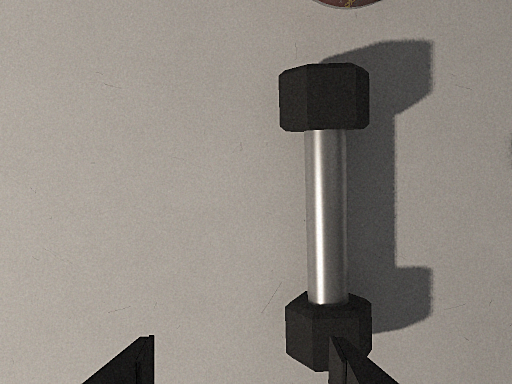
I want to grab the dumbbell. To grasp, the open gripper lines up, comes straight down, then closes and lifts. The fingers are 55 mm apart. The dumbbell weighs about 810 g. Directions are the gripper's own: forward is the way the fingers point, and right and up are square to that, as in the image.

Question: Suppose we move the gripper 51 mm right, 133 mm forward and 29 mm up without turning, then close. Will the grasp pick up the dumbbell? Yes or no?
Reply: Yes

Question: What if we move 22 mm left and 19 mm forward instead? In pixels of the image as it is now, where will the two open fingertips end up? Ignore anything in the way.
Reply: (103, 334) and (258, 335)

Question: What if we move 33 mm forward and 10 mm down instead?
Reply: (170, 345) and (313, 346)

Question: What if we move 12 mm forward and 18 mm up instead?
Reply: (160, 293) and (323, 293)

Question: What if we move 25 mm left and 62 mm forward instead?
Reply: (123, 297) and (247, 297)

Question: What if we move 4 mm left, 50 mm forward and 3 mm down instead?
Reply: (166, 312) and (297, 313)

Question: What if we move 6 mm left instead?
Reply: (135, 357) and (310, 358)
